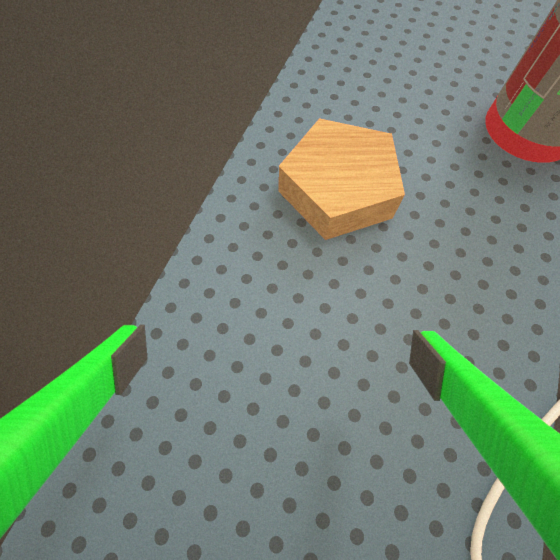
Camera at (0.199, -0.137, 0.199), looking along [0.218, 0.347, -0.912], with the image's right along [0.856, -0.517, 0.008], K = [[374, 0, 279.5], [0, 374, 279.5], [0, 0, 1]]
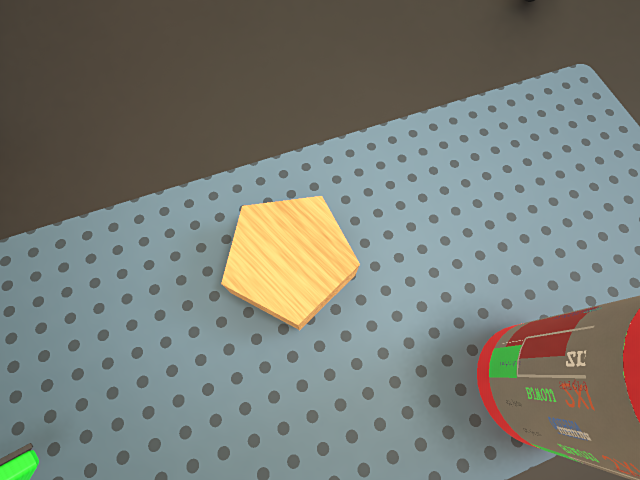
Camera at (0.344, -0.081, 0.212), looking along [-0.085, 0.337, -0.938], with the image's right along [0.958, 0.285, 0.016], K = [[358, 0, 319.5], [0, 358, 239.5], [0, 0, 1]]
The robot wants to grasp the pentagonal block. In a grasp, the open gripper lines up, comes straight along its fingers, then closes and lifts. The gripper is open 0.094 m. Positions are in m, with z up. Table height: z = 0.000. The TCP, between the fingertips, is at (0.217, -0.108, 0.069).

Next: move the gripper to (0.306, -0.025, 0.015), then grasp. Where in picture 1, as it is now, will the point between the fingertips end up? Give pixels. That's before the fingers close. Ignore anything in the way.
(332, 179)

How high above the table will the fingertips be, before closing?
0.015 m

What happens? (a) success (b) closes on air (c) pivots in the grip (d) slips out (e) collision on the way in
a

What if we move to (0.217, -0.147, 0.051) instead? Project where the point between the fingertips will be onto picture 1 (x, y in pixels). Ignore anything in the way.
(333, 445)
